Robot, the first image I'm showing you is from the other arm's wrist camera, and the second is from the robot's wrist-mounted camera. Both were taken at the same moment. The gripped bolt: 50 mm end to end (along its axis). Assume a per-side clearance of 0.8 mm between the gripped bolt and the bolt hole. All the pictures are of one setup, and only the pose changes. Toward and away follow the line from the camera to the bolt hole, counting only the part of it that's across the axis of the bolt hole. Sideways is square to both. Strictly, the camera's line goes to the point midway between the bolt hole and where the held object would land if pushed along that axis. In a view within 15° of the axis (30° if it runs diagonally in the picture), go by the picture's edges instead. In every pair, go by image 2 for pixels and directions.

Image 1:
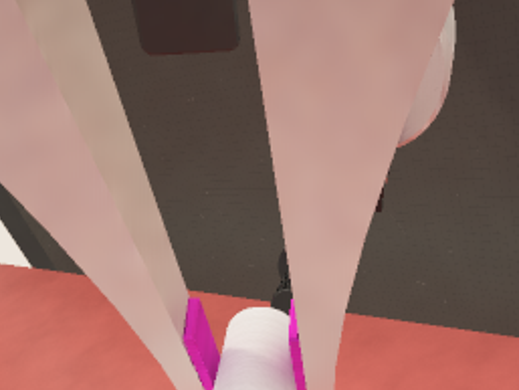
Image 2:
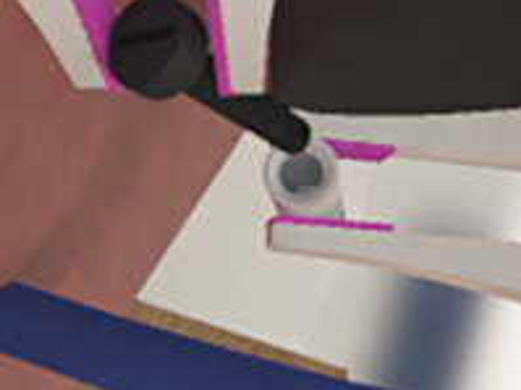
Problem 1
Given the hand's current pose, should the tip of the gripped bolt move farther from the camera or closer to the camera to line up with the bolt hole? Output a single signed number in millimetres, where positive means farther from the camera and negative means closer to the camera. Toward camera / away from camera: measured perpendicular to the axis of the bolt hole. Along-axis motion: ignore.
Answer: -3.8
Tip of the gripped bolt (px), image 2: (294, 136)
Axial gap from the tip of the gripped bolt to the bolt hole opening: 11.7 mm

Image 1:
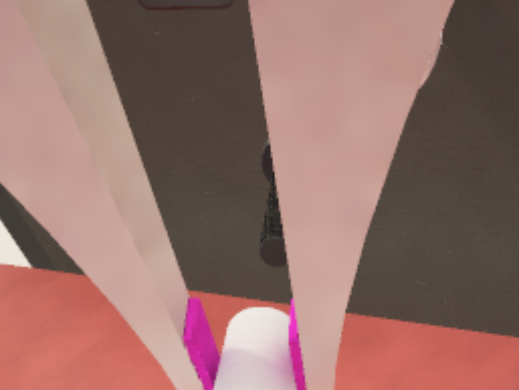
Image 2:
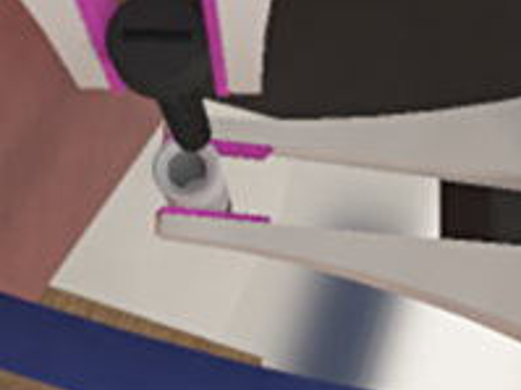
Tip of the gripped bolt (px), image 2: (192, 134)
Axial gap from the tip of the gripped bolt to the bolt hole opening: 25.9 mm

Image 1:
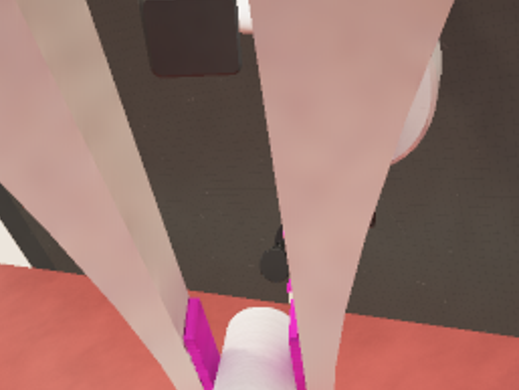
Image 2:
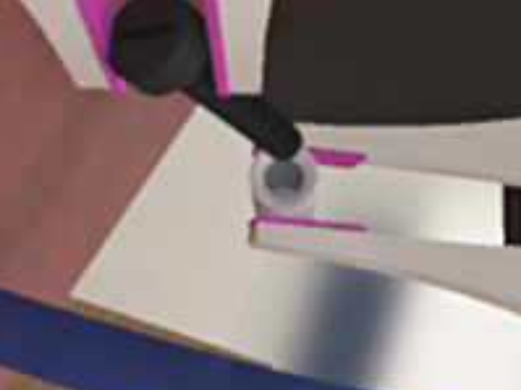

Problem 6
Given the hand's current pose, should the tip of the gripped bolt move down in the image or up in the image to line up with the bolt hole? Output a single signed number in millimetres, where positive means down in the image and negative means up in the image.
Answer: -0.5
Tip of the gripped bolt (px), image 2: (285, 143)
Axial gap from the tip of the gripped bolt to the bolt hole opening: 27.1 mm
